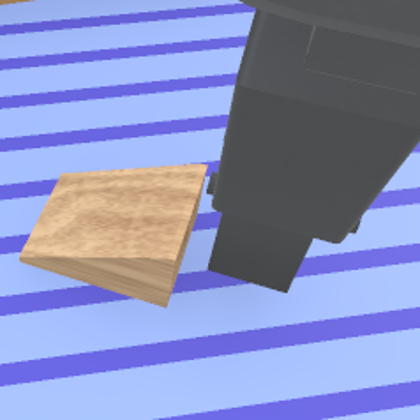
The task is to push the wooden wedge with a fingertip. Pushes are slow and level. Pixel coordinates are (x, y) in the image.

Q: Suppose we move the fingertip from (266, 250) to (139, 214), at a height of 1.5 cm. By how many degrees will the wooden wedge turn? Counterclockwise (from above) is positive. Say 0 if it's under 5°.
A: 0
